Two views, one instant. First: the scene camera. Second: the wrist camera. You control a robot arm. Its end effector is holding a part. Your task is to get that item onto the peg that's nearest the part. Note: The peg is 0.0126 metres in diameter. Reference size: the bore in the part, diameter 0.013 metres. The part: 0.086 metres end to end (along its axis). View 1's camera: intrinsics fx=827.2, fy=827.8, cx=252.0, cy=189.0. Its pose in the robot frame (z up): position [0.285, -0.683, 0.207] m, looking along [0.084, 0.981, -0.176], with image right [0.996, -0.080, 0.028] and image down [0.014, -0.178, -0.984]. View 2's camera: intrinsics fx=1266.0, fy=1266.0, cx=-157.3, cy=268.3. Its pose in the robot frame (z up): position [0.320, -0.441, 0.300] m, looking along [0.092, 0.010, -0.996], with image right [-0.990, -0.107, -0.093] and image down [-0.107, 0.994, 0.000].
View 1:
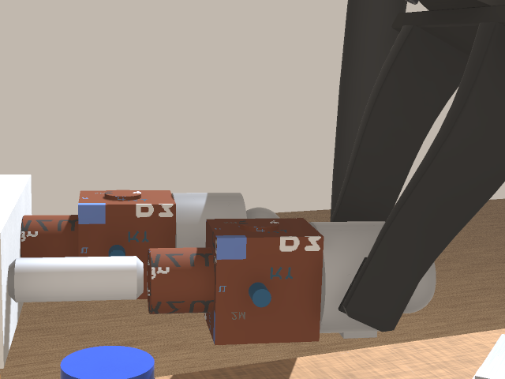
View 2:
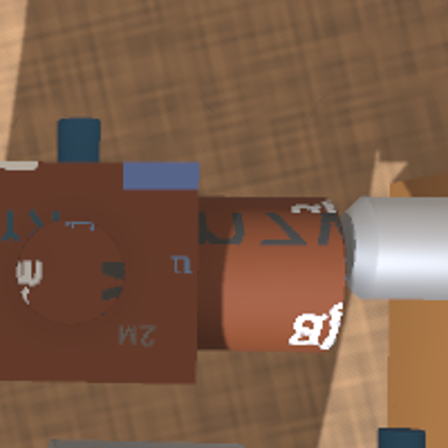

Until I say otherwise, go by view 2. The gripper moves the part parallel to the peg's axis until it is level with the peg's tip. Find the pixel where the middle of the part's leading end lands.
[339, 275]
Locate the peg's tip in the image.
[344, 247]
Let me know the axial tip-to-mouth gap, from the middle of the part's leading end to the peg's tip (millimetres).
1.9
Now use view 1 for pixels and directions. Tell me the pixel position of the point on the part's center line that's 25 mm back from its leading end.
[232, 279]
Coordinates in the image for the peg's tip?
[142, 277]
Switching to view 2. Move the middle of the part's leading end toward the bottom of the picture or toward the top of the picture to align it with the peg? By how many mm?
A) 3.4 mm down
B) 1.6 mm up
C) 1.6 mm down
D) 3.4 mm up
D
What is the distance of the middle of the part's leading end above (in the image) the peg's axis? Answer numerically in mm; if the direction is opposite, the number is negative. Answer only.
-3.4
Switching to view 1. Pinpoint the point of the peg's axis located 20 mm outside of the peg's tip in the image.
[211, 275]
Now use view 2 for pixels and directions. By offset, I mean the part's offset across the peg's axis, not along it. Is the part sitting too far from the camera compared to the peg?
Yes
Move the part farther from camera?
No
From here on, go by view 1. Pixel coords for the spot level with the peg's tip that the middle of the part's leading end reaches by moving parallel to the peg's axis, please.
[142, 281]
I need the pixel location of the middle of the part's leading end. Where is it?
[148, 281]
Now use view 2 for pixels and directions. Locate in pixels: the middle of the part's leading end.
[323, 274]
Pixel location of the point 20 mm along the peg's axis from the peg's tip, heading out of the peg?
[179, 245]
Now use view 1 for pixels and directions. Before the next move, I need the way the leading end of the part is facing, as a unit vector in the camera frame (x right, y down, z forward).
[-0.98, 0.00, -0.18]
